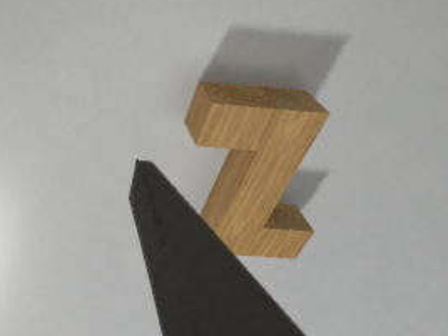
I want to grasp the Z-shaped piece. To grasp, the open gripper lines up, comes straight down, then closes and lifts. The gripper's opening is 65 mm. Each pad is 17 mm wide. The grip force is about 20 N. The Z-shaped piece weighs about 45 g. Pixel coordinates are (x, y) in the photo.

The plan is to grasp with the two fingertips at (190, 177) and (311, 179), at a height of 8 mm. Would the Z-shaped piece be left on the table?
No
